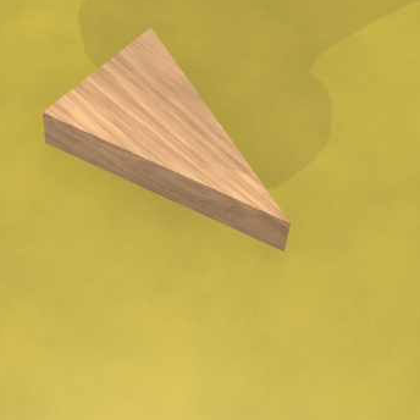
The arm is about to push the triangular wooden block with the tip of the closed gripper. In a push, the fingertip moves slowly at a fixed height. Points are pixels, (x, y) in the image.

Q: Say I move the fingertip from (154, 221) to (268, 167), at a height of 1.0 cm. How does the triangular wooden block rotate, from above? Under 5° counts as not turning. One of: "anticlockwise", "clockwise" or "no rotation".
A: anticlockwise
